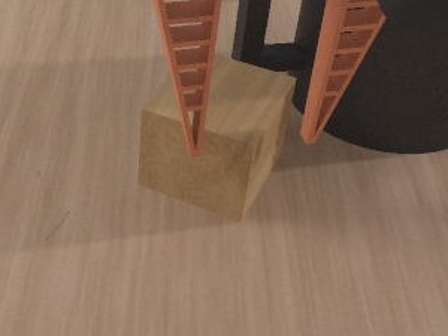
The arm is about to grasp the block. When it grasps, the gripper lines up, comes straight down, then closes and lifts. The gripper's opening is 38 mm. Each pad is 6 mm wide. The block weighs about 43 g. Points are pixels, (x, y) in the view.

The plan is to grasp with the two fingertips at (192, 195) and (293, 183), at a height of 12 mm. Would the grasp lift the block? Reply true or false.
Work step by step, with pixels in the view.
Way in: clear.
The fingers overlap it by 25 mm from their tips.
They meet a corner or a slope.
That's too steep for friction to hold.
Answer: false
